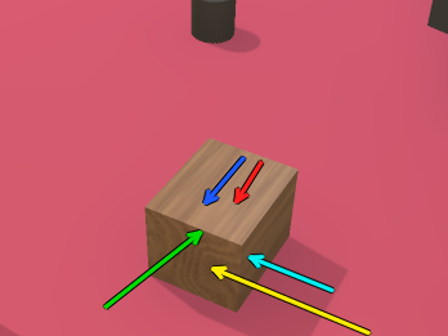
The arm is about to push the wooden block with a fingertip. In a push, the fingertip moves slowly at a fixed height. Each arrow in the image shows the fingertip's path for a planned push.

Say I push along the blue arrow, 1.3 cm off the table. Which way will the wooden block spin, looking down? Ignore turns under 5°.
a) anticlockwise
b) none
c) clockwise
a
